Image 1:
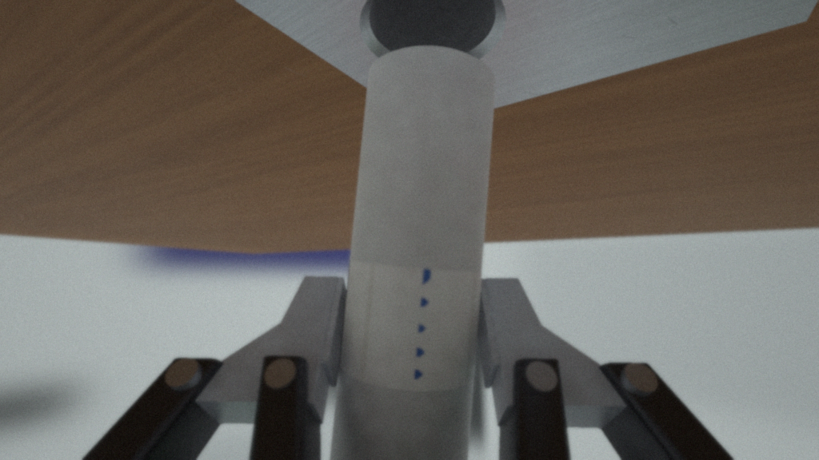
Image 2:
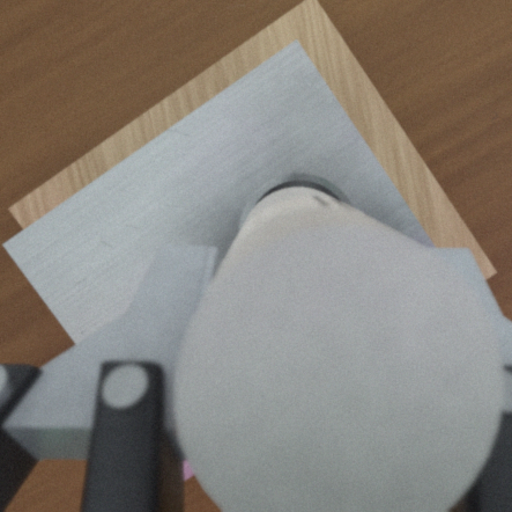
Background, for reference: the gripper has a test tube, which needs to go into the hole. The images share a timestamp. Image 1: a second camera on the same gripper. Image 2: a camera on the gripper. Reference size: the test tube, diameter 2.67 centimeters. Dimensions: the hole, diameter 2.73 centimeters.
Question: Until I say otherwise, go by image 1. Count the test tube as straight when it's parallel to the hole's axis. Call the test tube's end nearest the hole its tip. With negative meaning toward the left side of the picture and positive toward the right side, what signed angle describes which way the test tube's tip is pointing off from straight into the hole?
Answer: +5°
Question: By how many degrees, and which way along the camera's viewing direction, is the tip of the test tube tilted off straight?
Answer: 3° toward the camera
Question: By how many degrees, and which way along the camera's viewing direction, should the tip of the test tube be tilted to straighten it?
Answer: 3° away from the camera
